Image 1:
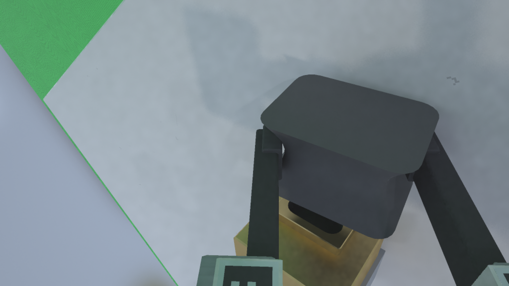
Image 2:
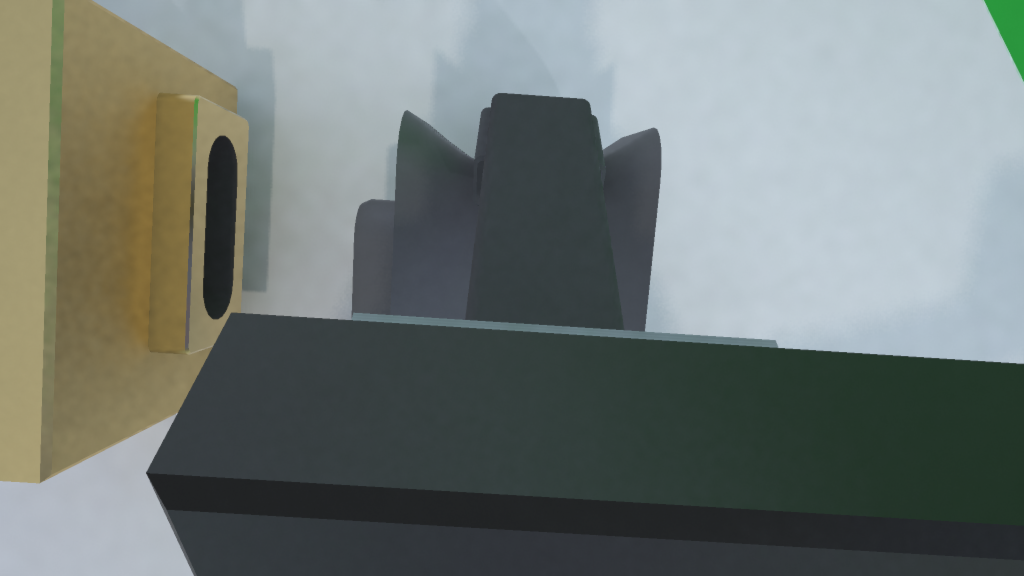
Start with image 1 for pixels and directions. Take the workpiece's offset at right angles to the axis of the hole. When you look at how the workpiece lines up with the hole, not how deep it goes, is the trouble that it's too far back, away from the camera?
No
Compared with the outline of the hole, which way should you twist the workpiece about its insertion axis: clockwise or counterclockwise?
Twist it clockwise.
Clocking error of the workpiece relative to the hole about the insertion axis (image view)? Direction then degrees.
CCW 6 deg
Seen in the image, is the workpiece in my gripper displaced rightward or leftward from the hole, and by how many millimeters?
Rightward, 7.9 mm
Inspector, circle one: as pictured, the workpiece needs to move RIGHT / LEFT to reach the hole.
Left
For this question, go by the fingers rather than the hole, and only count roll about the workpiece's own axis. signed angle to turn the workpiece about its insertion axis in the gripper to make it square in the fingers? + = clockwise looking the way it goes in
-30°
